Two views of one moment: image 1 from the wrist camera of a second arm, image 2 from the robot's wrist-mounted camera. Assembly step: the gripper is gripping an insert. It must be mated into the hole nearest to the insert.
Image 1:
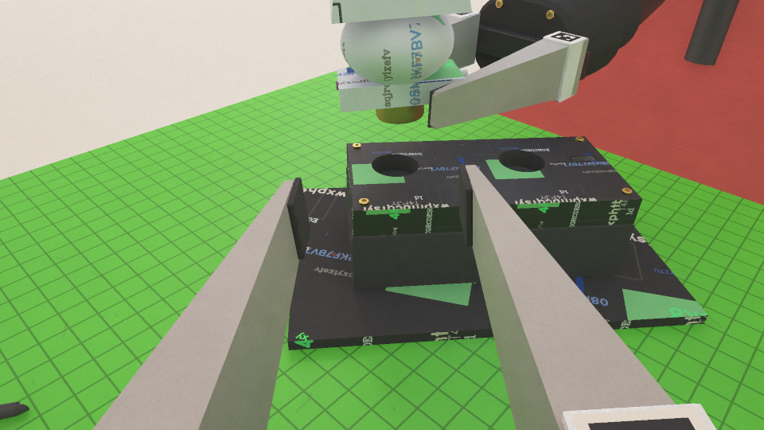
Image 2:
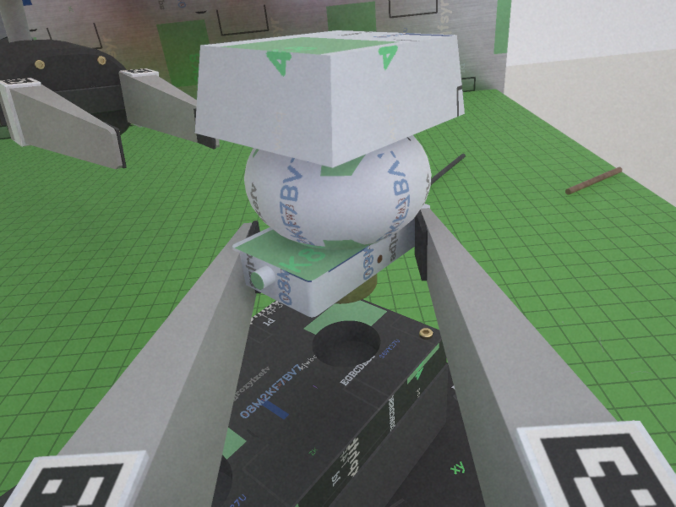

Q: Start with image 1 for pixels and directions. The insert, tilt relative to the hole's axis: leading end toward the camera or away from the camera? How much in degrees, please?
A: 1.4 degrees toward
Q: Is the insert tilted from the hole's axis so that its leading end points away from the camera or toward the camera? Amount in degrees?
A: 1.4 degrees toward
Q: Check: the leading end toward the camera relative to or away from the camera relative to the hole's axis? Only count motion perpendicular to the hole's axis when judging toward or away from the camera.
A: Away
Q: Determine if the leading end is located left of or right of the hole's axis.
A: Right
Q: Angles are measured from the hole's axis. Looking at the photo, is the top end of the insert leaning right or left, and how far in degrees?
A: Left, 4.3°
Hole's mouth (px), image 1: (395, 165)
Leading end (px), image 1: (400, 114)
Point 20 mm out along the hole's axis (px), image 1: (396, 130)
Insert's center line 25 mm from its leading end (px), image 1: (398, 65)
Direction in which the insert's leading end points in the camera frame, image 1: [0.06, 0.84, 0.54]
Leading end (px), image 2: (339, 283)
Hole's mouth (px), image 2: (346, 342)
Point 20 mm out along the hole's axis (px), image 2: (341, 297)
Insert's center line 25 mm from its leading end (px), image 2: (338, 212)
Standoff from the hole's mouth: 27.3 mm
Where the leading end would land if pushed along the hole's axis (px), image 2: (346, 347)
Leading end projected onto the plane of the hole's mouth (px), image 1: (398, 163)
